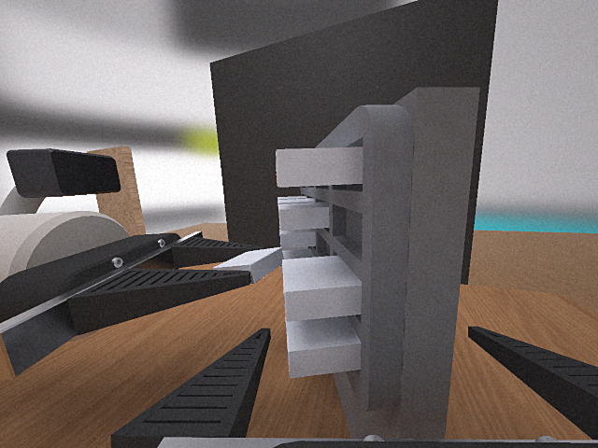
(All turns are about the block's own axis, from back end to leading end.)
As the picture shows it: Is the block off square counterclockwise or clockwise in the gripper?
Clockwise
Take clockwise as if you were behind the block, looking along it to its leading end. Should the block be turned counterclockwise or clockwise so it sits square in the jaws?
Clockwise
